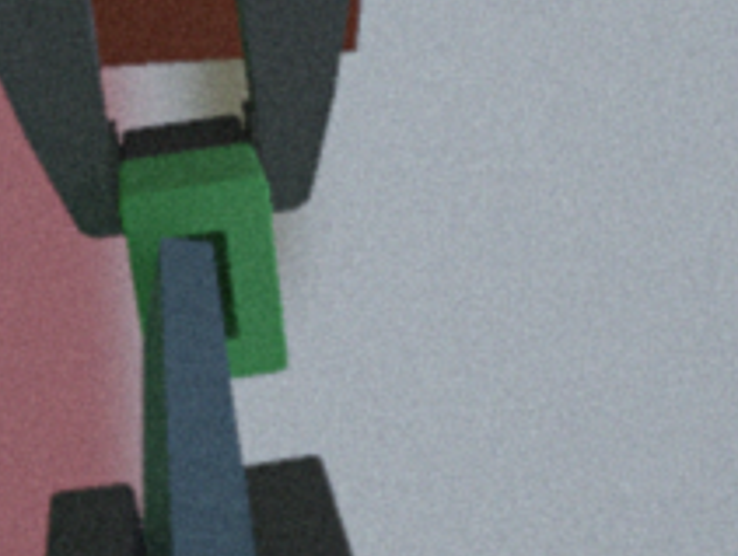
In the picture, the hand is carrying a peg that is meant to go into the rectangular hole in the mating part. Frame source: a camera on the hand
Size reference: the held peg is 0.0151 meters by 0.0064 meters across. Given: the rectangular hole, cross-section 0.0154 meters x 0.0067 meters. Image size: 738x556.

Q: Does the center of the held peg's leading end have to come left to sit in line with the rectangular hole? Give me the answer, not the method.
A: No
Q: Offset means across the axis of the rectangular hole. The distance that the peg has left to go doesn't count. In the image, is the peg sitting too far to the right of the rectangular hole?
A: No
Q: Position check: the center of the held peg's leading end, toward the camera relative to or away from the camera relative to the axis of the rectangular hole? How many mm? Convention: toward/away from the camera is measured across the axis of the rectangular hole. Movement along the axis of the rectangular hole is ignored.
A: Toward, 0.9 mm
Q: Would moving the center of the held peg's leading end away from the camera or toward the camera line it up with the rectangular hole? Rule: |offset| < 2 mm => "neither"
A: neither
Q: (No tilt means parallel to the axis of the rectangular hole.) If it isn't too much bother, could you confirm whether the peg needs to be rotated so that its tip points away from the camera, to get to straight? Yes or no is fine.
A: Yes
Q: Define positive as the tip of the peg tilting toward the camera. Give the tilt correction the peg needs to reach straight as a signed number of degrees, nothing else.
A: -2
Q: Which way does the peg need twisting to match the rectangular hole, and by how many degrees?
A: Counterclockwise, 17°
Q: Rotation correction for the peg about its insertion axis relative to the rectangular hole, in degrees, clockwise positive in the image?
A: -17
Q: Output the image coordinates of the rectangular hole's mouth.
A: [207, 288]
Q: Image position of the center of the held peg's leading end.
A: [176, 294]
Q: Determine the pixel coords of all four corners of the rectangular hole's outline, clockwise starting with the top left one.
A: [173, 236], [225, 229], [240, 338], [189, 345]
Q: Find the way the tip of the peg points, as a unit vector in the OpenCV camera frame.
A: [-0.06, -0.28, 0.96]
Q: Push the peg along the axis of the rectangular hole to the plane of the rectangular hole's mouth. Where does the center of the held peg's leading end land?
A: [175, 286]
